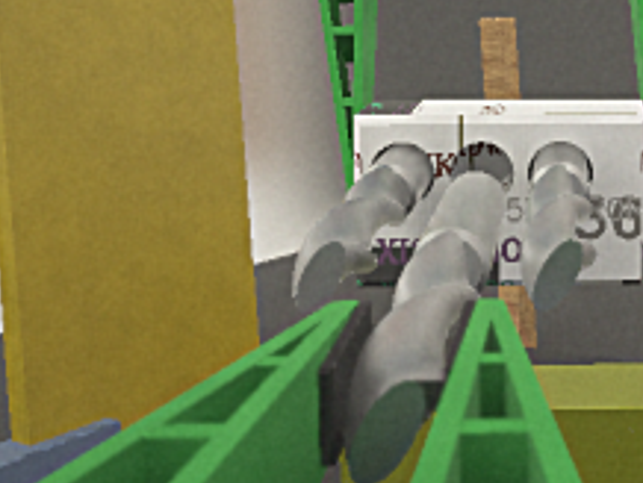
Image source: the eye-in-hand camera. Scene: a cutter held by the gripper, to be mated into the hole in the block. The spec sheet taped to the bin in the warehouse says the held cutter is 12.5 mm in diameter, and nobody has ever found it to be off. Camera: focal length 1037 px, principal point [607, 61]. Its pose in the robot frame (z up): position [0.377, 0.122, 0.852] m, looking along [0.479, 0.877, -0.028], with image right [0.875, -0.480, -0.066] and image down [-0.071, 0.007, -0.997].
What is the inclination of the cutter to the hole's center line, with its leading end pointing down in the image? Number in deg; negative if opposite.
0
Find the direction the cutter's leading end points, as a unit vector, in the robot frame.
[0.45, 0.89, 0.07]
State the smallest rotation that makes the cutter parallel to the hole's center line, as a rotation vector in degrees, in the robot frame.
[0, 0, 0]
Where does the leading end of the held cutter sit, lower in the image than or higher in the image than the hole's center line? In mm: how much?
0.3 mm lower
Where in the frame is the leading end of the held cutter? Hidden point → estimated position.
[475, 201]
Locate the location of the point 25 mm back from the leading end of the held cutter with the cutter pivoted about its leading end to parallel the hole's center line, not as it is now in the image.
[463, 232]
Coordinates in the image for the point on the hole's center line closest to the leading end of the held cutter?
[471, 199]
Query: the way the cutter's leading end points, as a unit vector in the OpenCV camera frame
[-0.04, -0.09, 1.00]
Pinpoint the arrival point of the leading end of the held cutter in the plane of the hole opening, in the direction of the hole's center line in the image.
[485, 175]
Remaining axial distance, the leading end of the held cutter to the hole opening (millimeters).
Hard to tell when looking along the axis: about 19 to 43 mm. A side view would help.
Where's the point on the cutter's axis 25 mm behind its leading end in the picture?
[463, 232]
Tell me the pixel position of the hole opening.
[481, 173]
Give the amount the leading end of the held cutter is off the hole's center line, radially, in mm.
1.0
